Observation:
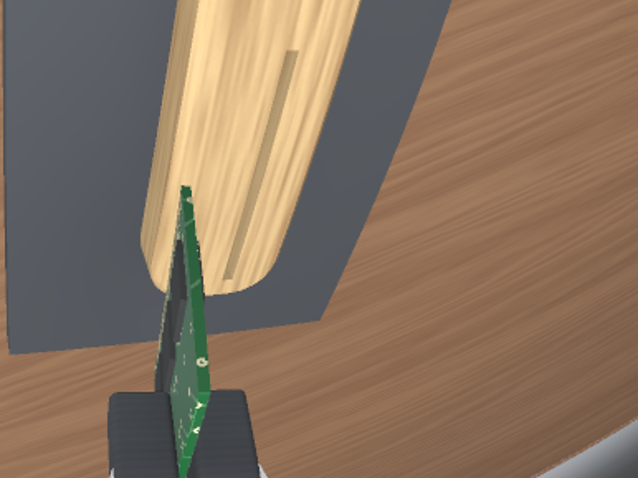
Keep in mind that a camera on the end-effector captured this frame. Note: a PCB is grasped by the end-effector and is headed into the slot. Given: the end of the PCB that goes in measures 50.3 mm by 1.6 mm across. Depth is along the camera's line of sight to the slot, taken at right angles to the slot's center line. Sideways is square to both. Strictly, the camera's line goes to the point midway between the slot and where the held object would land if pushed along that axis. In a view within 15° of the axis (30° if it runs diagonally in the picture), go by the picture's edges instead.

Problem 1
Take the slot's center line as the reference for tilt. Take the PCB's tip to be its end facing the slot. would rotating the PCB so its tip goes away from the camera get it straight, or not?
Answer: no
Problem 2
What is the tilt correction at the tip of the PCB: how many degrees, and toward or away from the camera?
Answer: 7° toward the camera
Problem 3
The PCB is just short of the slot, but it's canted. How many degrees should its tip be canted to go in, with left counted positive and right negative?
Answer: +11°
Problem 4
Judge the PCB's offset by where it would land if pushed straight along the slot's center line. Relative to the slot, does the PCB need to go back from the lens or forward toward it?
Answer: Forward toward the lens, 15.6 mm.
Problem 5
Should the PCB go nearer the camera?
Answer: Yes
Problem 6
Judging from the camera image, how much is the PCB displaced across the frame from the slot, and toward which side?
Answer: 22.3 mm toward the left
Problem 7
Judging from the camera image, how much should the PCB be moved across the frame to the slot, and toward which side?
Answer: 22.3 mm toward the right
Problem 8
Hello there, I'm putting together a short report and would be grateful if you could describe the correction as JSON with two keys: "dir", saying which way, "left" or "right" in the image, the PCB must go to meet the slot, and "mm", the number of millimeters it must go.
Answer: {"dir": "right", "mm": 22.3}
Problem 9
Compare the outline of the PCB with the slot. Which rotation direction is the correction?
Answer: Clockwise
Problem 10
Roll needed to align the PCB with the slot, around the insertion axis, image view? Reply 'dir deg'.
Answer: cw 3
